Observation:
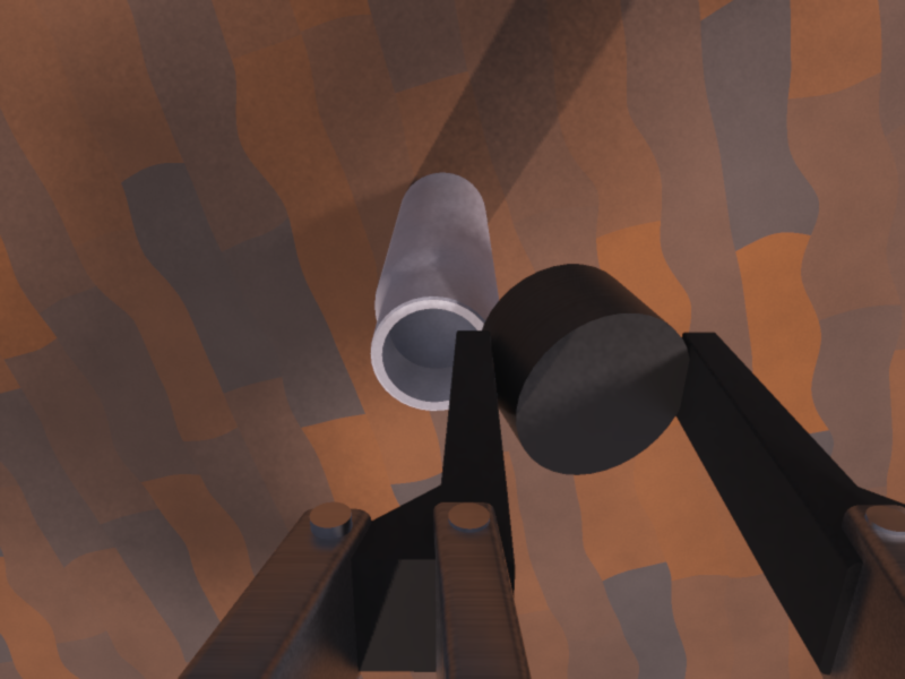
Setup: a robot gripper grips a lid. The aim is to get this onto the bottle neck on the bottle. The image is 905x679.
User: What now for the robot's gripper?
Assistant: Swing the lid's rear end 16° left and 8° to the near side, pivoting on its leading end. Move the lid 26 mm left and 5 mm to the far side. Then slide it straight on.
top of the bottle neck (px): (433, 356)
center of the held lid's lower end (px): (555, 341)
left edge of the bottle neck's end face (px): (374, 363)
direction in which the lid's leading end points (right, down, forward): [-0.29, -0.48, 0.83]
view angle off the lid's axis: 39°
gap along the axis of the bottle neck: 9 mm
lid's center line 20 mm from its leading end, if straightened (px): (570, 387)
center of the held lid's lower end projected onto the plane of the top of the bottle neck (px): (550, 324)
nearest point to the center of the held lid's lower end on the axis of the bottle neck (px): (432, 375)
